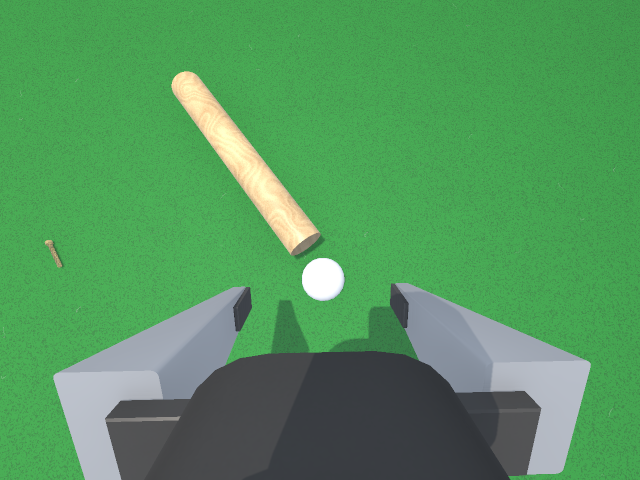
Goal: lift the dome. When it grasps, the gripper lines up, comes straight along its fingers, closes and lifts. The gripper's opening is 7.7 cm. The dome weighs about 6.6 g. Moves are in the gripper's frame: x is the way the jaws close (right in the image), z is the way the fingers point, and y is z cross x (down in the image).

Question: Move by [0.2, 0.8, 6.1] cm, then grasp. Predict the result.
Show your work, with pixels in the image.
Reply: Open fingertips: [273, 271] and [370, 269]
Their height above the table: 0.8 cm
Way in: clear.
The fingers overlap it by 1.3 cm from their tips.
Width at the pads: 3.1 cm
Once gripped, the pads press on it about 20° from head-on.
Weight: about 6.6 g
Center of mass: [323, 277]
The pads can hold that.
Answer: It's held firmly, and lifts cleanly.
